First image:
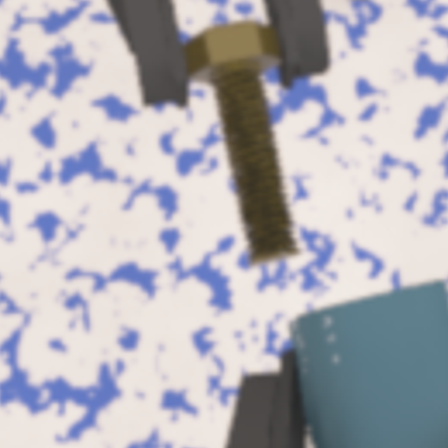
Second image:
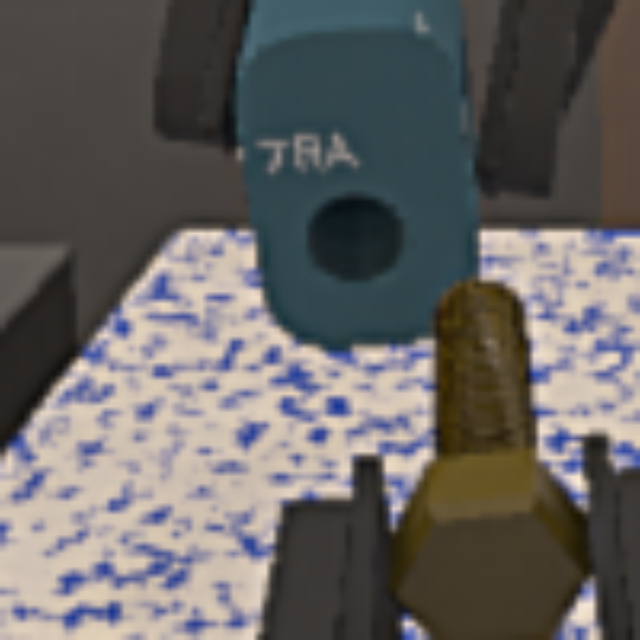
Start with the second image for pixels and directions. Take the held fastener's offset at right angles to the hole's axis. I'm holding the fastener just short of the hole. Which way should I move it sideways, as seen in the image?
Left.
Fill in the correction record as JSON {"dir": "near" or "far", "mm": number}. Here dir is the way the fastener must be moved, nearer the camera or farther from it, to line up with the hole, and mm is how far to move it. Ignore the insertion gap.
{"dir": "near", "mm": 1.8}
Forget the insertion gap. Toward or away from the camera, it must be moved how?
Toward the camera
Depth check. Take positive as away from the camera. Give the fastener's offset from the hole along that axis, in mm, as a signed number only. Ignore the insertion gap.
+1.8
